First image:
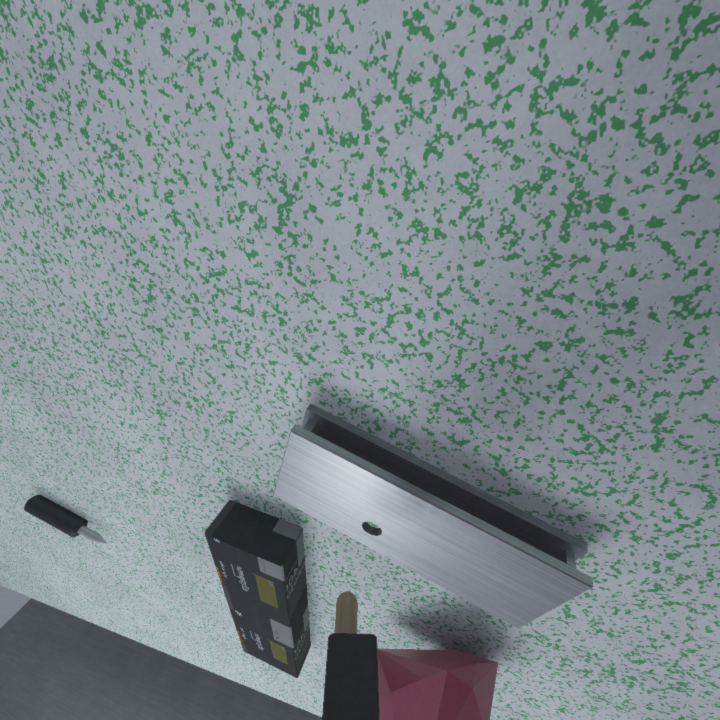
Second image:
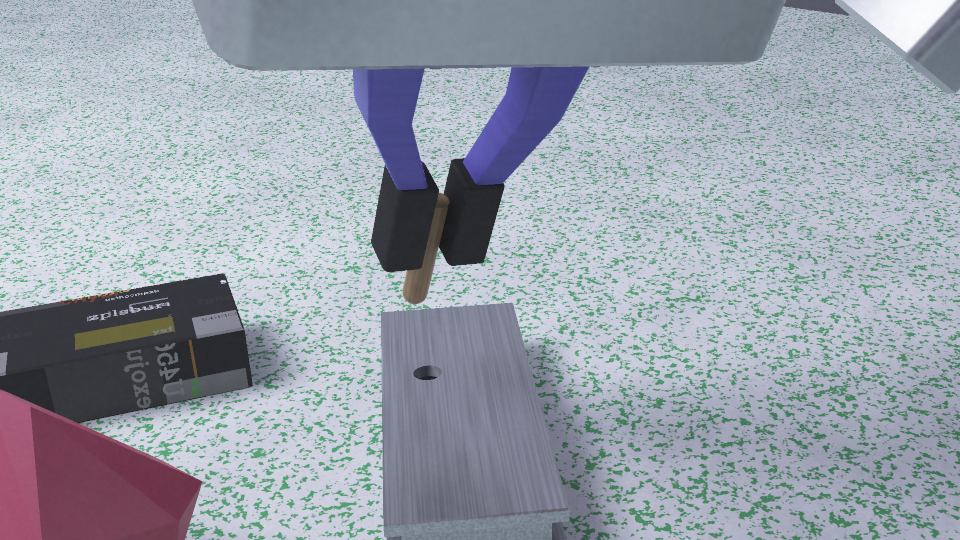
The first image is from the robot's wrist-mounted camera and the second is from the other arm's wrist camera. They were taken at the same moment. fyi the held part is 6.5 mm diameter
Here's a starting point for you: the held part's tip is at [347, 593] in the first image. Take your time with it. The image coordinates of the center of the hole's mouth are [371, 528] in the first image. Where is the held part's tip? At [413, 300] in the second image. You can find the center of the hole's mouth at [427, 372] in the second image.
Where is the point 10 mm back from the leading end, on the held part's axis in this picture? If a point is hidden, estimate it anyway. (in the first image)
[346, 628]
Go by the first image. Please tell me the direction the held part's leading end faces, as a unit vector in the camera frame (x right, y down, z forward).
[0.01, -0.44, 0.90]
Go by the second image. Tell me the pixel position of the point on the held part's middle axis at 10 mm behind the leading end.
[419, 271]
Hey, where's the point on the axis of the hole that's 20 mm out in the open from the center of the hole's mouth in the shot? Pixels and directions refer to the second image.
[423, 304]
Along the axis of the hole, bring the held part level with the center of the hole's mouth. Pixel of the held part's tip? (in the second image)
[418, 373]
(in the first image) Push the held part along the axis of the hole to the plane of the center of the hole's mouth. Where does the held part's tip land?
[369, 532]
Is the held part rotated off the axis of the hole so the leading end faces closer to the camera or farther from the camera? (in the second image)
farther
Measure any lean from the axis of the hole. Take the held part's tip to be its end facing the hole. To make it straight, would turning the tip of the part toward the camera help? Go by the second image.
Yes
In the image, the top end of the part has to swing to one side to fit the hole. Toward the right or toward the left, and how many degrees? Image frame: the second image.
Toward the left, 12.5°
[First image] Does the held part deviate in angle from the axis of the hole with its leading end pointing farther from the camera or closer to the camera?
farther
